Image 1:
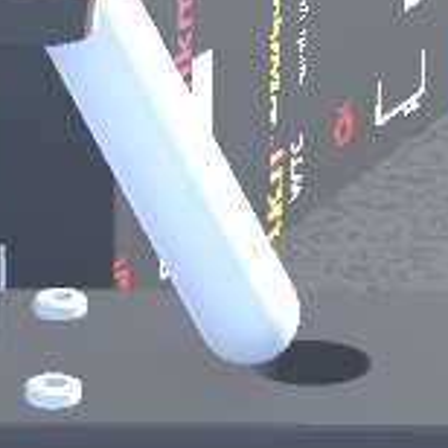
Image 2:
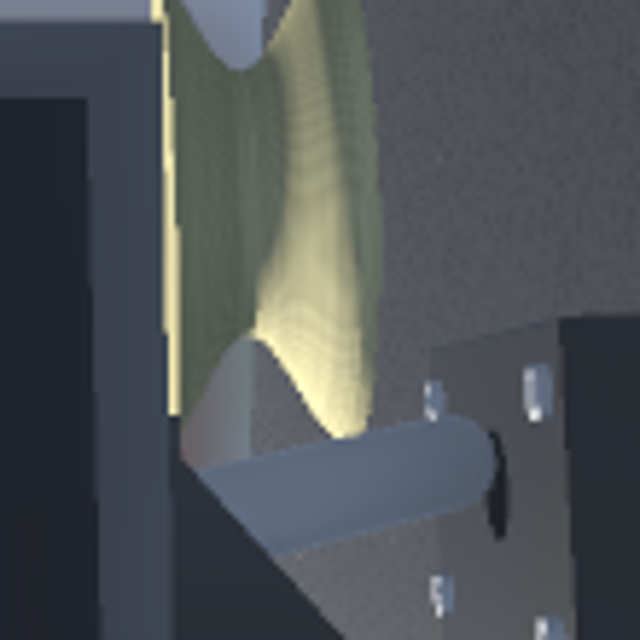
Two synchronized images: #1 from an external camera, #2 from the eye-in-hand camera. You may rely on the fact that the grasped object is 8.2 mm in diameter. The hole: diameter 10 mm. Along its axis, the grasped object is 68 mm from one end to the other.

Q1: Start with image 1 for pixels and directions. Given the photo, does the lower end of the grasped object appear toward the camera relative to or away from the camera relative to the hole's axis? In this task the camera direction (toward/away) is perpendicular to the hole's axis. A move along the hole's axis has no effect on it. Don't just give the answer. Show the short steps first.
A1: Image 1: tip at (271, 356), hole at (309, 362)
Image 2: tip at (483, 454), hole at (496, 485)
Let g be the gap along the axis, d the offset away from image 1's camera, and s the offset to the right in image 1
s ≈ -3.0 mm
In image 1 it looks 0.4 mm out along the axis: 0.93 g + 0.36 d = 0.4
In image 2 it looks -2.7 mm across the axis (down is positive): 1.0 d - 0.08 s = -2.7
Solving: g = 1.6 mm, d = -2.9 mm
Answer: Toward

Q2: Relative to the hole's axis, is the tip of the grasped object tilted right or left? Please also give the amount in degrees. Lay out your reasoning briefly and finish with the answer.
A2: Tip at (271, 356)
20 mm back along its center line: (152, 135)
If it were straight, that would be at (275, 114)
The difference has a component of 123.5 px left
At about 12.89 px/mm, that's 123.5 / 12.89 = 9.6 mm
Its tail end leans asin(9.6 / 20) = 29° that way, so its tip points right
Answer: 29° right

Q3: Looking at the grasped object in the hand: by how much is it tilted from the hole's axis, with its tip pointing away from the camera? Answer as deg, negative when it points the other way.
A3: -8

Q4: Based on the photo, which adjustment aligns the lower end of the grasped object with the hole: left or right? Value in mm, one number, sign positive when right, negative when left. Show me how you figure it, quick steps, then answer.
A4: Tip at (271, 356), hole at (309, 362)
Gap along the axis ≈ 1.6 mm
Pushed straight in, it lands at (270, 375)
Its miss has a component of 38.2 px left
Scale that way ≈ 12.53 px/mm
Offset = 38.2 / 12.53 = 3.0 mm
Answer: 3.0
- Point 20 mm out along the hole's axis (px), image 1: (314, 123)
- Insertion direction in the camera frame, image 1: [0.00, 0.91, 0.42]
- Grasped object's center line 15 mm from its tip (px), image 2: (344, 487)
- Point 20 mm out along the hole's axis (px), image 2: (268, 496)
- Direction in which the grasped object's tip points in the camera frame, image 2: [0.80, -0.13, 0.58]
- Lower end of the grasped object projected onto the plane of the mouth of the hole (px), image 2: (502, 453)

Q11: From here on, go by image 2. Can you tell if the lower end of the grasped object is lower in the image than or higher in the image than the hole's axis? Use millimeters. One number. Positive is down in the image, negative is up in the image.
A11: -2.8
